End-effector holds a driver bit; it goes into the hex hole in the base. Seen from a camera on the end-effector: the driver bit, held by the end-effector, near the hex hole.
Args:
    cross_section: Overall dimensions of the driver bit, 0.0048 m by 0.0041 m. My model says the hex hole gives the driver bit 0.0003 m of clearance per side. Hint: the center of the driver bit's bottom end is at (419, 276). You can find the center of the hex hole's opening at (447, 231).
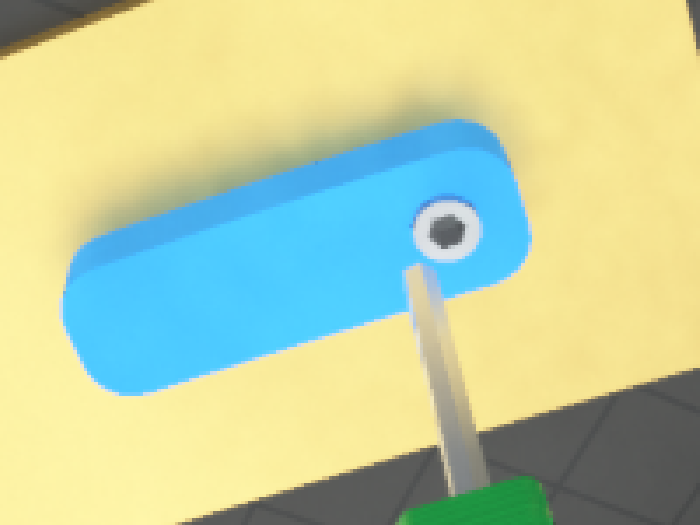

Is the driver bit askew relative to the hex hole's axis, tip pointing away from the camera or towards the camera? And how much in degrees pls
towards, 8 deg
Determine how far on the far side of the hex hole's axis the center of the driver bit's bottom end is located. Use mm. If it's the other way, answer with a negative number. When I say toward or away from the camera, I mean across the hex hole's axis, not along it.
0.4
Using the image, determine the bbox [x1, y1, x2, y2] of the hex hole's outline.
[429, 214, 466, 248]
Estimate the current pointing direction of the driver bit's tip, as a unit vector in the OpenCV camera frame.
[-0.10, -0.72, 0.68]
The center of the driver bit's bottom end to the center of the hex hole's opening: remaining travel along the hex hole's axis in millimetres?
10.4 mm
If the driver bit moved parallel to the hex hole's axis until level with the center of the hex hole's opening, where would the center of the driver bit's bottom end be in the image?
(412, 241)
